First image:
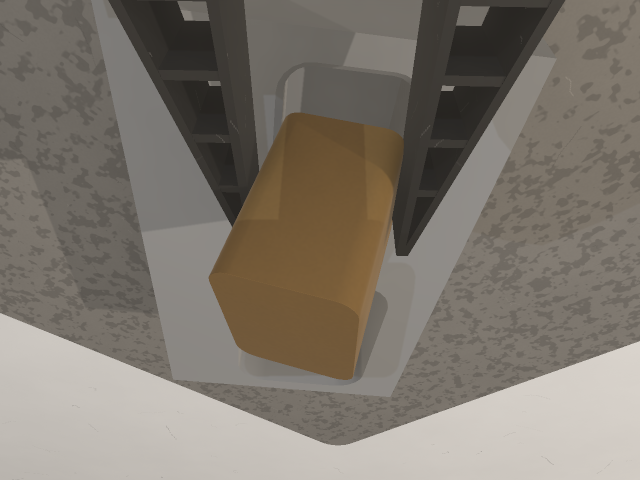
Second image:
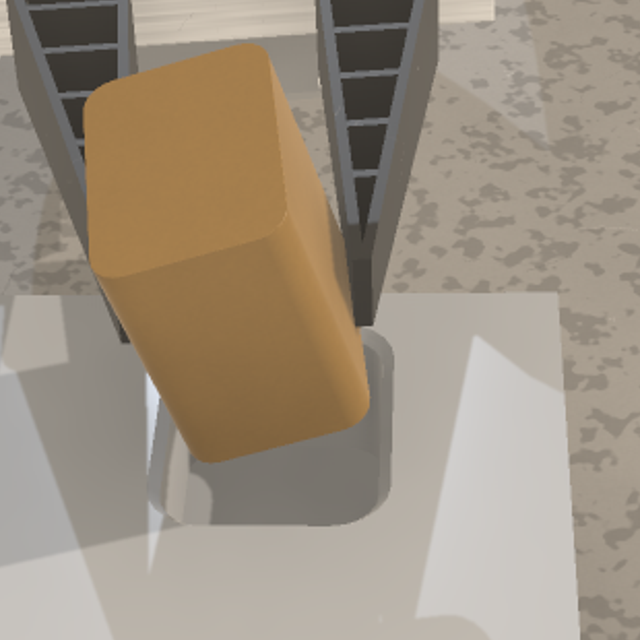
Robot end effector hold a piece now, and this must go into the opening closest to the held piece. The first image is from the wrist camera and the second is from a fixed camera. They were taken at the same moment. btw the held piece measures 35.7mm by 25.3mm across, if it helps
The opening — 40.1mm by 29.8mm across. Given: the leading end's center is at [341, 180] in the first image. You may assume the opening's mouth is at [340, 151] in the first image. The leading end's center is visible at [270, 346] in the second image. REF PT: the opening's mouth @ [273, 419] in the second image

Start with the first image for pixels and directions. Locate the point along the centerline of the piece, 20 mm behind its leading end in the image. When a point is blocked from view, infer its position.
[316, 253]
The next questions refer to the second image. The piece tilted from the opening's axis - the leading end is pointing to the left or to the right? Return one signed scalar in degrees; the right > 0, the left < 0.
+14.5
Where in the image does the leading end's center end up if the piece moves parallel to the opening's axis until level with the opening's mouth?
[274, 415]
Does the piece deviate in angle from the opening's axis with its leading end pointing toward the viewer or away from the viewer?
Away
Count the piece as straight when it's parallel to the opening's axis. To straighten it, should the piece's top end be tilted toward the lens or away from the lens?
Away from the lens, 10.1 degrees.
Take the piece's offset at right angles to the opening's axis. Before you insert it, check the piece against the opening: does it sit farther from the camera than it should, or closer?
Farther
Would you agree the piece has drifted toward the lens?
No
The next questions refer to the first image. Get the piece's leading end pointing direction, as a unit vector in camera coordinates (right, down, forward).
[0.28, -0.80, 0.53]
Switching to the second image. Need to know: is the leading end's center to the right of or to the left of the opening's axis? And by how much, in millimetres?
0.2 mm right
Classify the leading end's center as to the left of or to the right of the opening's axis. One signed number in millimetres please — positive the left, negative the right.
-0.2
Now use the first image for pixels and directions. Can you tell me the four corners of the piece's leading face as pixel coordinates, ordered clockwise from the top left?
[281, 108], [408, 132], [389, 238], [293, 216]
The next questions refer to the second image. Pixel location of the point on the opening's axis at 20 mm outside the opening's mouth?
[266, 306]
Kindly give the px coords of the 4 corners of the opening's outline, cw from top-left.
[180, 331], [383, 330], [377, 517], [154, 517]
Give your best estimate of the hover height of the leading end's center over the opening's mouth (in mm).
12.3
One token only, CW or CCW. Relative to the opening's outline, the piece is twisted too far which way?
CCW
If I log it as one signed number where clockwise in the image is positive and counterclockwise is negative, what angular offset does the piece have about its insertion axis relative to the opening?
-6.3°
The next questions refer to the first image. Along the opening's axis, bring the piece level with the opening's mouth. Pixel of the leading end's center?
[341, 148]
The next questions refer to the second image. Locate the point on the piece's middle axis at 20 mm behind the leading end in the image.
[225, 250]
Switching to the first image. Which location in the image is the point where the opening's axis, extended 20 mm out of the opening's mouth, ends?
[340, 207]
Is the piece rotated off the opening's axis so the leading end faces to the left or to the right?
Right
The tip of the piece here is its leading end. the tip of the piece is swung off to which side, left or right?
right
